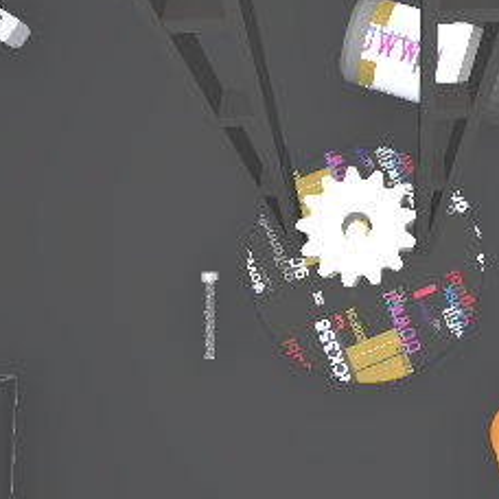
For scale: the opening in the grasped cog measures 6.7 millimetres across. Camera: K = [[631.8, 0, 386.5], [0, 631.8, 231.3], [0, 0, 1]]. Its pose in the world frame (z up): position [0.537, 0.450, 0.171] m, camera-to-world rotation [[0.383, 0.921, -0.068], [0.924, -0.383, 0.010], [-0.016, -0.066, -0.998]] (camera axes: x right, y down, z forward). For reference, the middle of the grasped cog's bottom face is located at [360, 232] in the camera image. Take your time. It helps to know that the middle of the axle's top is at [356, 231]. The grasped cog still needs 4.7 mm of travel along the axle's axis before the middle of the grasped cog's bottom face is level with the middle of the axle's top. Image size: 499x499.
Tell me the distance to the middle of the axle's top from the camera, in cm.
15.8 cm
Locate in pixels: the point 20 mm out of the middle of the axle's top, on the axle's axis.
[350, 225]
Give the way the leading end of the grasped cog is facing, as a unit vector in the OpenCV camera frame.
[0.01, 0.09, 1.00]
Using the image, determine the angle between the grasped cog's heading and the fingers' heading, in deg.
30°
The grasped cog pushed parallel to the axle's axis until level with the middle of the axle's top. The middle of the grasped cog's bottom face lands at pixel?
[361, 234]
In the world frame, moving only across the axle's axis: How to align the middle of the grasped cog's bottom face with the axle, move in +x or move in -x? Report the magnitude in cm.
-x, 0.10 cm
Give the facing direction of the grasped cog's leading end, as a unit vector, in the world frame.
[0.02, -0.01, -1.00]
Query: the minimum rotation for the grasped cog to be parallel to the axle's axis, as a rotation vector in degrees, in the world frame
[1, 1, 0]
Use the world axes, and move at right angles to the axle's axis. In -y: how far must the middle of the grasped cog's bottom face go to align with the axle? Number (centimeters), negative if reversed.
0.10
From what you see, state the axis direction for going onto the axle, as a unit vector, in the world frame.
[0.00, 0.00, -1.00]
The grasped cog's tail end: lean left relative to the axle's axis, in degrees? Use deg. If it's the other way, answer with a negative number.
0
